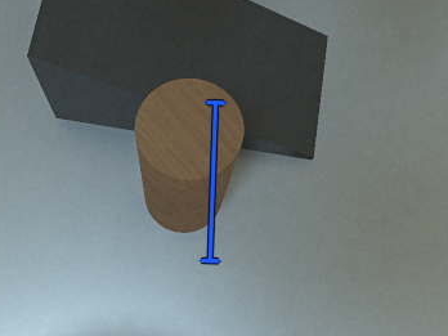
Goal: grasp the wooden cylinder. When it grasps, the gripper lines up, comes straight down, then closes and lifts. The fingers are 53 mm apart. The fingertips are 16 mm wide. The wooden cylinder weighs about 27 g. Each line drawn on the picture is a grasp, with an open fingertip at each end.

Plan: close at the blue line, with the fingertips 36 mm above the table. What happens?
It's held firmly, and lifts cleanly.
